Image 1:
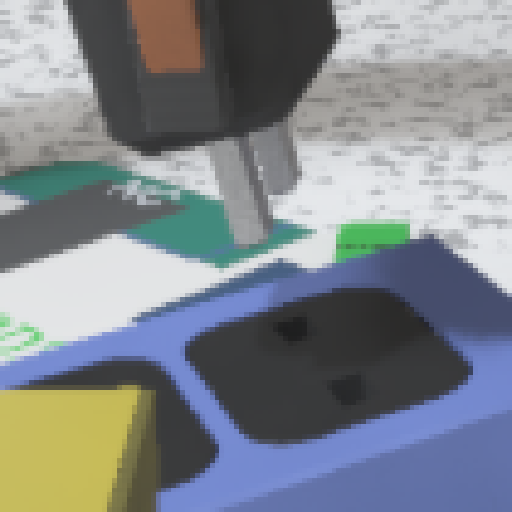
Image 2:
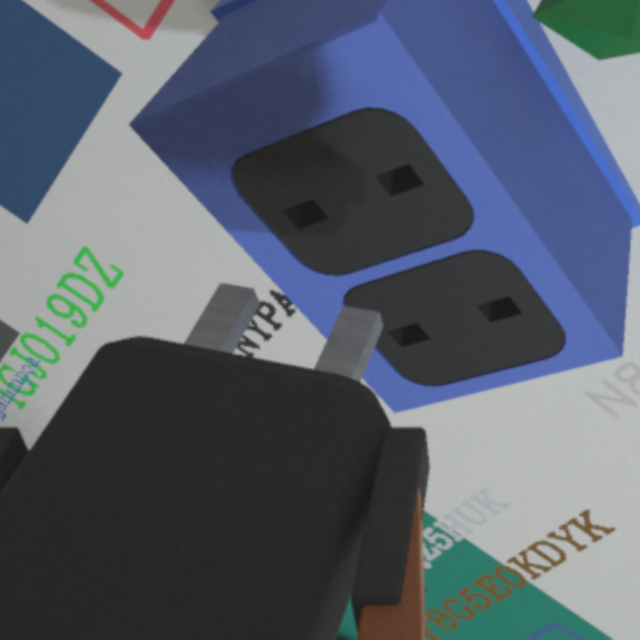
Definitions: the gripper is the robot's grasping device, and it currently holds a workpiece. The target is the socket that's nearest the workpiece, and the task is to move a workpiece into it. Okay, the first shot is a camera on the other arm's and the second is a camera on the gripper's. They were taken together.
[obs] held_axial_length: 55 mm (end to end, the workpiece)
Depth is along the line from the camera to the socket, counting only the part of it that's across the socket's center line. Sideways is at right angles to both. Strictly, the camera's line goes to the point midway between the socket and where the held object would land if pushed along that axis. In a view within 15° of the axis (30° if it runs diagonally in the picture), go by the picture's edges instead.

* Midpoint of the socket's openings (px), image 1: x=323, y=358
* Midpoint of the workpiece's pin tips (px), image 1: x=273, y=212
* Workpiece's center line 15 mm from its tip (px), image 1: x=240, y=107
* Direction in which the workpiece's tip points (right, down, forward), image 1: [0.25, 0.92, 0.31]
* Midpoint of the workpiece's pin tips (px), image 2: x=302, y=302
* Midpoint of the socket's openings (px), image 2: x=351, y=197
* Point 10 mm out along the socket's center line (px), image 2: x=333, y=236
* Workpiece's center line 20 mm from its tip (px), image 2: x=244, y=416
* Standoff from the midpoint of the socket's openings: 21.6 mm
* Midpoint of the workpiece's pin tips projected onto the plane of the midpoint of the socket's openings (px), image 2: x=344, y=212
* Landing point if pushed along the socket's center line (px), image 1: x=299, y=354
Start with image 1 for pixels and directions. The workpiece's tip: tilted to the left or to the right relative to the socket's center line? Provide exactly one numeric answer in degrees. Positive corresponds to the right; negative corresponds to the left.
6
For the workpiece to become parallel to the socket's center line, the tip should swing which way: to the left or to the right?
Left
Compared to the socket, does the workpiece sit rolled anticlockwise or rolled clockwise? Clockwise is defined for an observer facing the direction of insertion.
Clockwise
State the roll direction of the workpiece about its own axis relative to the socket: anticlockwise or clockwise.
Clockwise
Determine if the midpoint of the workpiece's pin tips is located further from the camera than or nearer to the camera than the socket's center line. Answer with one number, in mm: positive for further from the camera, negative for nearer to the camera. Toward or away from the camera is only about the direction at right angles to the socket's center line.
2.6
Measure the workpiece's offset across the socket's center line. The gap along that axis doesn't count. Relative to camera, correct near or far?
Near
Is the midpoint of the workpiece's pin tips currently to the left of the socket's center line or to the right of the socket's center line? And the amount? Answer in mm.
Left, 3.2 mm
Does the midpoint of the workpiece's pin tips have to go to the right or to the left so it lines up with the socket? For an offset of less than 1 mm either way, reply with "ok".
Right
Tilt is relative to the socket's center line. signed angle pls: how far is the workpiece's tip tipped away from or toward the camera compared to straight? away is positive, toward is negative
-7°
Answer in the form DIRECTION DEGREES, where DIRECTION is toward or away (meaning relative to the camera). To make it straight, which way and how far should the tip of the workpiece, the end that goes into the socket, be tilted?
away 7
